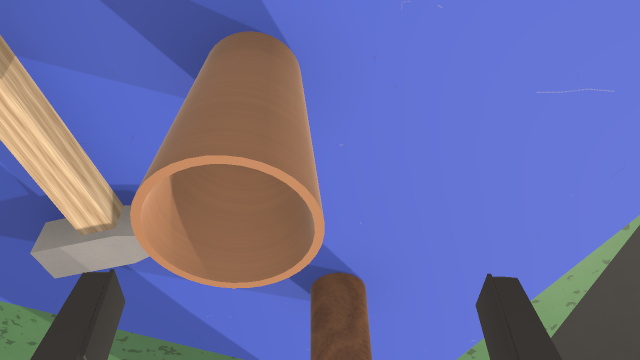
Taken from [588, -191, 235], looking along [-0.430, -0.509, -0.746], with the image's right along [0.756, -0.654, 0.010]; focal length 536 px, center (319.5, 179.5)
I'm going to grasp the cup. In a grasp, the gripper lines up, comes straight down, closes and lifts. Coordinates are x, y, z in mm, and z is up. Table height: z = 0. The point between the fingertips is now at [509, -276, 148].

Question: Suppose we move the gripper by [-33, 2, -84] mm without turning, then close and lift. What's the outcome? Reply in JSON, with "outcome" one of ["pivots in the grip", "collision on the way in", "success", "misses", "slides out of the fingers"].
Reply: {"outcome": "success"}

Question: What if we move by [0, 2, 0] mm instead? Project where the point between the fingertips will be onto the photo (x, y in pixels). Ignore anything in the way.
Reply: [297, 284]

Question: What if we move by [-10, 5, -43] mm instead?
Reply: [271, 185]

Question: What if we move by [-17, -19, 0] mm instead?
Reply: [303, 340]

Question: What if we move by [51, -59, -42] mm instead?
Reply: [534, 204]

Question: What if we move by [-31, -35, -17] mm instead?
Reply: [303, 331]

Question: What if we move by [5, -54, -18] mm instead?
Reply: [420, 312]
